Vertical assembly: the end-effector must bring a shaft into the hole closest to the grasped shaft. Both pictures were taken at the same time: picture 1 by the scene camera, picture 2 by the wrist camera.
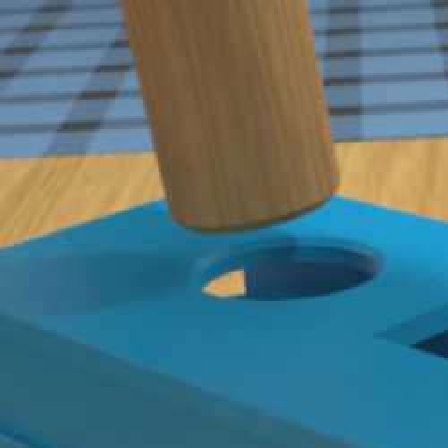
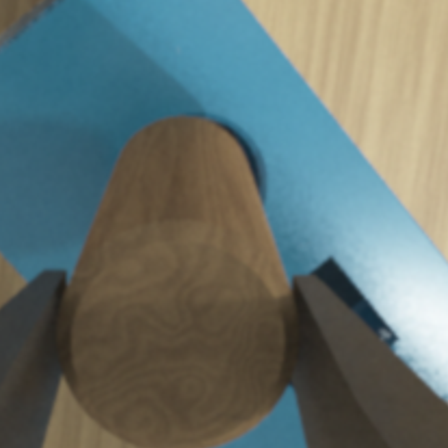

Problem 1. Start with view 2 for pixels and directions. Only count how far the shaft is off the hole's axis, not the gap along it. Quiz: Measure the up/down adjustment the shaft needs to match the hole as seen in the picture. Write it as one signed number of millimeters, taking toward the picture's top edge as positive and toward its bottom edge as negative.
-2.6 mm
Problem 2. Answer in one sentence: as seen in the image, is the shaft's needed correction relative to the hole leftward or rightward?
Its needed correction is rightward.
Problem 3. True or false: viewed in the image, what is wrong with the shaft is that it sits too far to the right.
False
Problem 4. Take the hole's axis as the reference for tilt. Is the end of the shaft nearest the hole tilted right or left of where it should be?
right
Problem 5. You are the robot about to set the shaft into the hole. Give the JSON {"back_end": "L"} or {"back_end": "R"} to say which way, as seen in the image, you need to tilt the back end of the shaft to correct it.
{"back_end": "R"}
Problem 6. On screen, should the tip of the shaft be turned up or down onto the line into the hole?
up
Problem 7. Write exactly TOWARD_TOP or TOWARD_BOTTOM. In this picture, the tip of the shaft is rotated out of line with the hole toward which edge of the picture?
TOWARD_BOTTOM
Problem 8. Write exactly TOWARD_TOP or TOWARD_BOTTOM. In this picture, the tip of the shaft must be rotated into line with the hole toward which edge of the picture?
TOWARD_TOP
